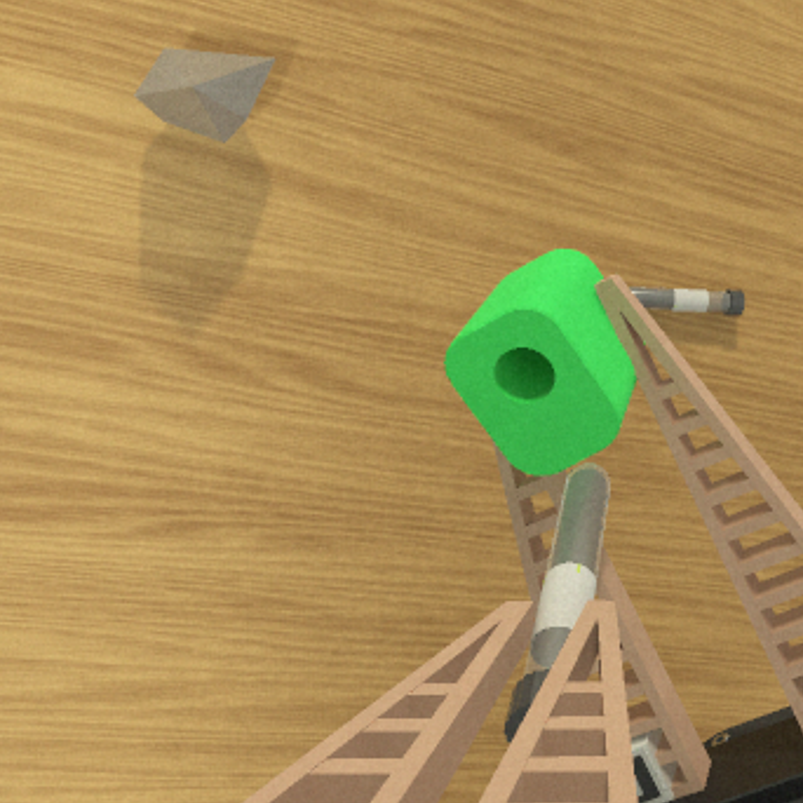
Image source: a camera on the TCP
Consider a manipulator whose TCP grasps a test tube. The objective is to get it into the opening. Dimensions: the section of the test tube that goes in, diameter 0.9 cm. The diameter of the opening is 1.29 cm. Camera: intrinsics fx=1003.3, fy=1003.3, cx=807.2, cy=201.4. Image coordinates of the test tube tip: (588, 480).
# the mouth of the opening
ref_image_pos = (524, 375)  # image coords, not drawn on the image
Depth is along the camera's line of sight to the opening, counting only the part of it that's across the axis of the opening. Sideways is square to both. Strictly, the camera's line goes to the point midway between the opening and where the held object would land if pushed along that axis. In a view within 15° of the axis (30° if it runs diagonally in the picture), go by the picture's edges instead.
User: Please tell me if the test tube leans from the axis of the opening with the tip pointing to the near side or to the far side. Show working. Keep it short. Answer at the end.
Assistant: Tip at (588, 480)
30 mm back along its center line: (569, 584)
If it were straight, that would be at (553, 574)
The difference has a component of 4.1 px to the far side
At about 4.86 px/mm, that's 4.1 / 4.86 = 0.8 mm
Its rear end leans asin(0.8 / 30) = 2° that way, so its tip points to the near side
Answer: Near side
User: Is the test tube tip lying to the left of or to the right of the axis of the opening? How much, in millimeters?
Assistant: Right, 21.1 mm
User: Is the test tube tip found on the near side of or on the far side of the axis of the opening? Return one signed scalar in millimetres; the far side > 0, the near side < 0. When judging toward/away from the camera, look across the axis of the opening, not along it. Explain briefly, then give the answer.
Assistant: Tip at (588, 480), opening at (524, 375)
Gap along the axis ≈ 12.3 mm
Pushed straight in, it lands at (600, 448)
Its miss has a component of 37.5 px to the far side
Scale that way ≈ 4.19 px/mm
Offset = 37.5 / 4.19 = 8.9 mm
Answer: 8.9
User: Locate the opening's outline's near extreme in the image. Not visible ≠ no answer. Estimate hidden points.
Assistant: (535, 350)
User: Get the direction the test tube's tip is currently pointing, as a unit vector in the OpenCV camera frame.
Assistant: [-0.09, -0.36, 0.93]
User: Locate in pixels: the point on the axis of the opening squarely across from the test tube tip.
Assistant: (508, 403)
